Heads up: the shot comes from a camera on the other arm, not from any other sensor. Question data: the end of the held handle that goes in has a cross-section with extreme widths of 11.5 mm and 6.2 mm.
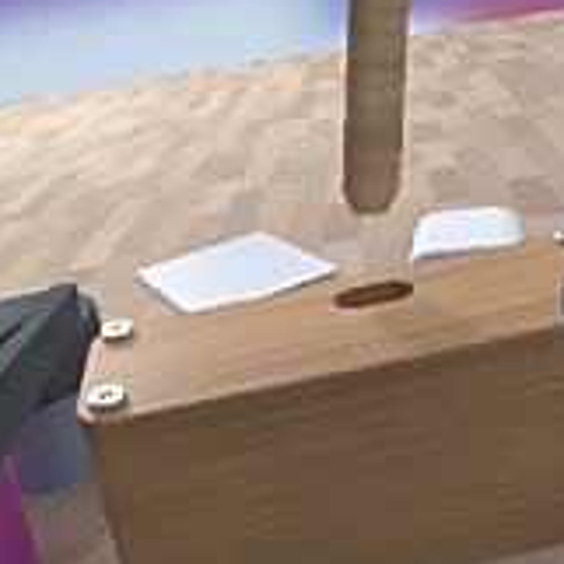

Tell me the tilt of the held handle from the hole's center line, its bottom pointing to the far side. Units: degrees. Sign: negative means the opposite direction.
-2.4
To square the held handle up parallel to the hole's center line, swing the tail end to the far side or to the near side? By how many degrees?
near side, 2.4°
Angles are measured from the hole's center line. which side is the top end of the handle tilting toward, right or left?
right
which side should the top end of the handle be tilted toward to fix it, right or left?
left
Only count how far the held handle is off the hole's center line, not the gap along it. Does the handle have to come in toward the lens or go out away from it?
in
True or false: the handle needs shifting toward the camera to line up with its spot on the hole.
True
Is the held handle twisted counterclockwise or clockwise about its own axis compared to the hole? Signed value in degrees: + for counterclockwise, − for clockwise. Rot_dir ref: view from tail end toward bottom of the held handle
+26.1
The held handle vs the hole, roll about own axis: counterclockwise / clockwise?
counterclockwise
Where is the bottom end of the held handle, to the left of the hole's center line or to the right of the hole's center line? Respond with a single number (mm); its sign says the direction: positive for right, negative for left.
+1.7
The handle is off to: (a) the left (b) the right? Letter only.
b
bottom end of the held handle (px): [370, 212]
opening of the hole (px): [373, 294]
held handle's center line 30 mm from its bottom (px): [377, 42]
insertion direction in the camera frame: [0.17, 0.92, 0.34]
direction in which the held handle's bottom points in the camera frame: [-0.01, 0.95, 0.31]
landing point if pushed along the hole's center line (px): [381, 285]
